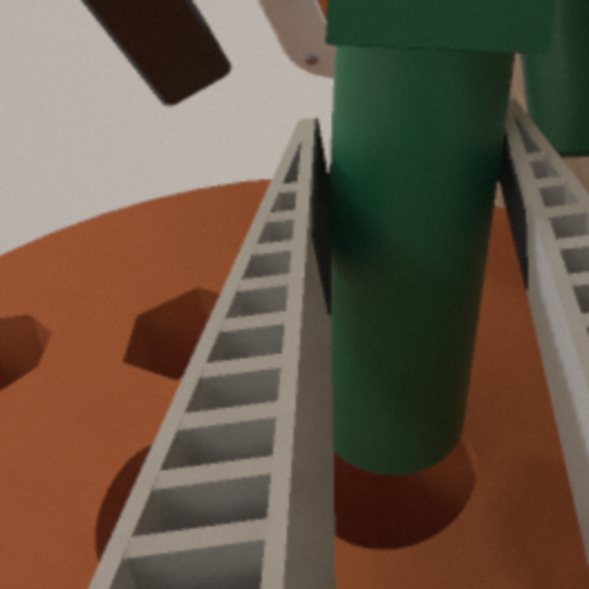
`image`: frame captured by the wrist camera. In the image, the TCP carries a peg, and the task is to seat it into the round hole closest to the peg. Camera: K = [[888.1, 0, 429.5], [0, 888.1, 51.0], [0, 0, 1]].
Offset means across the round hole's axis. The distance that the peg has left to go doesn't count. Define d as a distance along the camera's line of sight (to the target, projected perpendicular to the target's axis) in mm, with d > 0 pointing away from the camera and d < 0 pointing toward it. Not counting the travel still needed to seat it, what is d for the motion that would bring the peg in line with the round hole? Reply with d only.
-4
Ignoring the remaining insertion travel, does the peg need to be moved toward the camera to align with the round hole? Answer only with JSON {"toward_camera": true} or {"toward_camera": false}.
{"toward_camera": true}
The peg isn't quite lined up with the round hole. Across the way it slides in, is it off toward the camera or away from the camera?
away
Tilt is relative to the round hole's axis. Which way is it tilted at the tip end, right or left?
left
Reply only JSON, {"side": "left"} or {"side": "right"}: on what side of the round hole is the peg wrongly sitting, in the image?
{"side": "right"}
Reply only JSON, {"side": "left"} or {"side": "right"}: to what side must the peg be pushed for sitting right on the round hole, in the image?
{"side": "left"}
